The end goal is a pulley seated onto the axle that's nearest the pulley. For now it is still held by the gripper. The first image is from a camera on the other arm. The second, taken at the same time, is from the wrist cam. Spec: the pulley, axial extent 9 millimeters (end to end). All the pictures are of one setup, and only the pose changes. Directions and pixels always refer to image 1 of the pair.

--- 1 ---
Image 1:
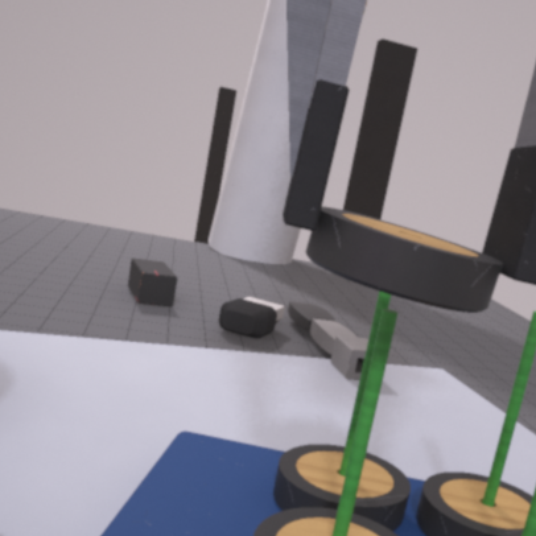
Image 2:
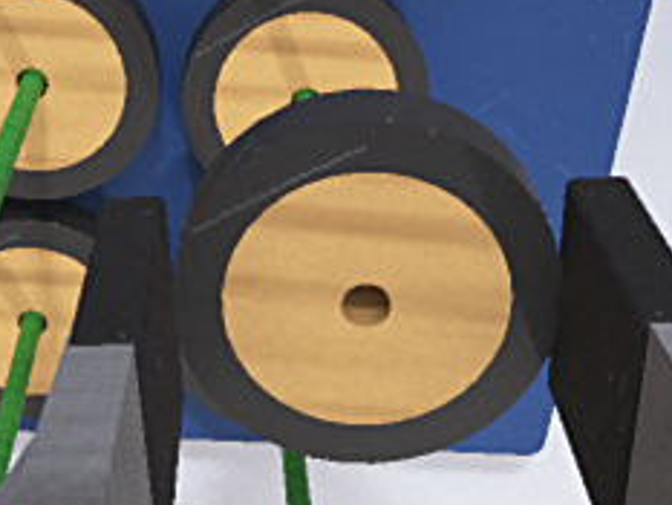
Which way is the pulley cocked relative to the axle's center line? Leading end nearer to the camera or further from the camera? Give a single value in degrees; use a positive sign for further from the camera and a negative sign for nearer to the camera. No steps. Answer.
-1
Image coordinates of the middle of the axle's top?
(390, 311)
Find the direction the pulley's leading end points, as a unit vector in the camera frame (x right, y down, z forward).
[-0.29, 0.94, 0.19]

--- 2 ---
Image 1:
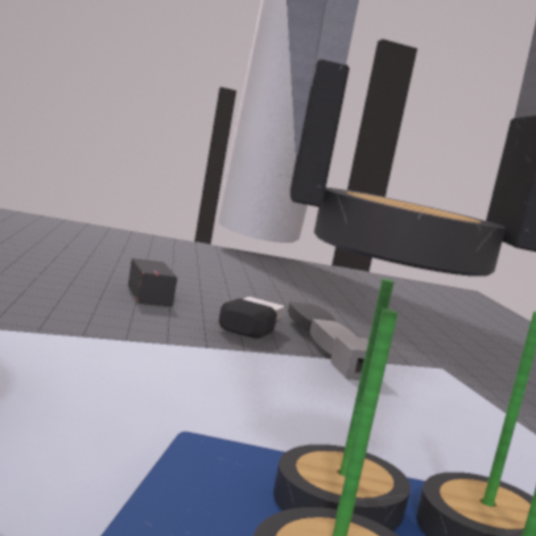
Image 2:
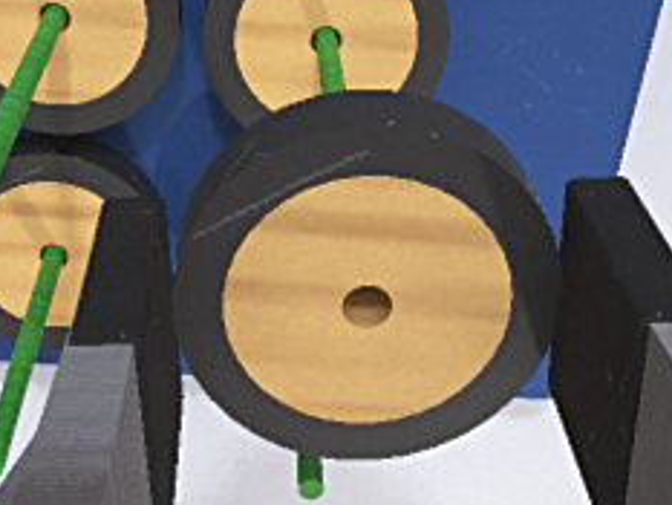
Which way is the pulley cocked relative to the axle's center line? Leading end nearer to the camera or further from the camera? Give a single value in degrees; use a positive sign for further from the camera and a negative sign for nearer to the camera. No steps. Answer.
0
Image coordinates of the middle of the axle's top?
(390, 311)
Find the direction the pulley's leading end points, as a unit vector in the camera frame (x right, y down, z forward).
[-0.21, 0.96, 0.21]
